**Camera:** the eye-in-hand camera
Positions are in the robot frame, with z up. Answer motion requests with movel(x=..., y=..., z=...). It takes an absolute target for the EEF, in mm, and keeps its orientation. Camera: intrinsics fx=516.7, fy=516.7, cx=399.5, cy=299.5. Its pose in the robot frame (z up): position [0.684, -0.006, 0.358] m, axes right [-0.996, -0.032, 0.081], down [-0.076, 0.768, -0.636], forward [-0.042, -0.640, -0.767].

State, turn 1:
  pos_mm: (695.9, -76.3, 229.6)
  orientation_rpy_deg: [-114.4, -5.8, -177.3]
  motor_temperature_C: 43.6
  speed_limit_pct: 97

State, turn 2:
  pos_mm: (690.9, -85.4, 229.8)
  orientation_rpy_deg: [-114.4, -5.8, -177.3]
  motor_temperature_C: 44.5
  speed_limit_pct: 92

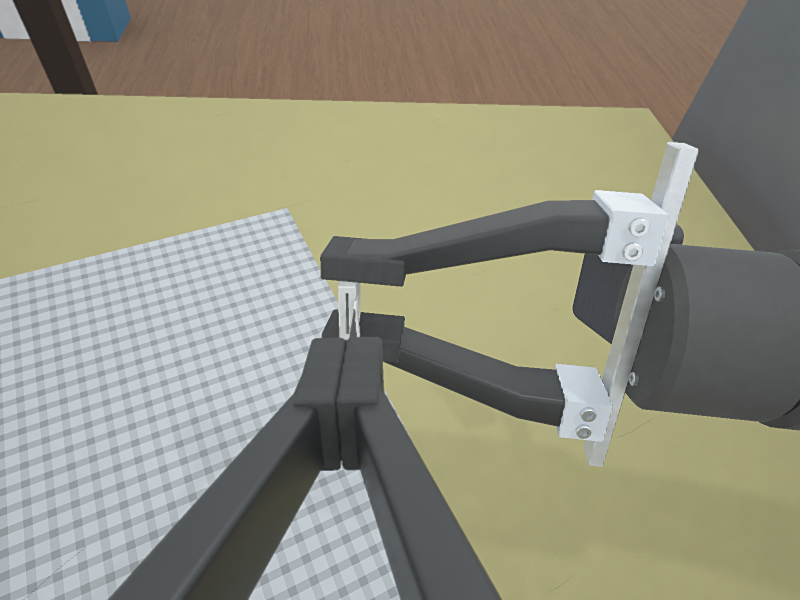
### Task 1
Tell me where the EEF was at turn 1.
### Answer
(695.9, -76.3, 229.6)
